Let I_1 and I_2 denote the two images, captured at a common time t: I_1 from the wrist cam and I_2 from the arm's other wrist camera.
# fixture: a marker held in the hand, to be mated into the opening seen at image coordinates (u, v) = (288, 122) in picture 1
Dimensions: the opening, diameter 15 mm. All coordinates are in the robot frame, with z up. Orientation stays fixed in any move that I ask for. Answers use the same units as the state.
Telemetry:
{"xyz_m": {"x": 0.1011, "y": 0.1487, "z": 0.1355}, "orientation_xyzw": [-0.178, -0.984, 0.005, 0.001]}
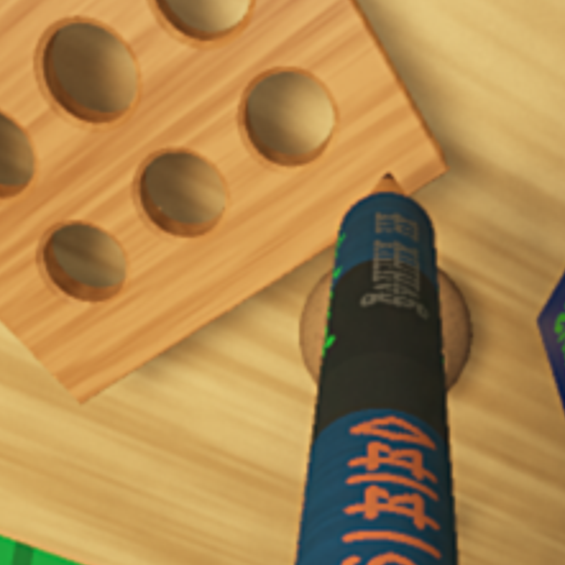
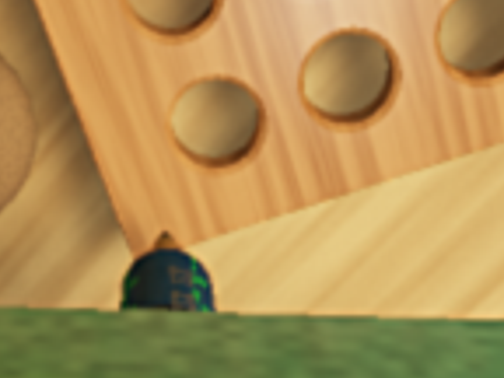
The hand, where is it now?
{"x": 0.1011, "y": 0.1487, "z": 0.1355}
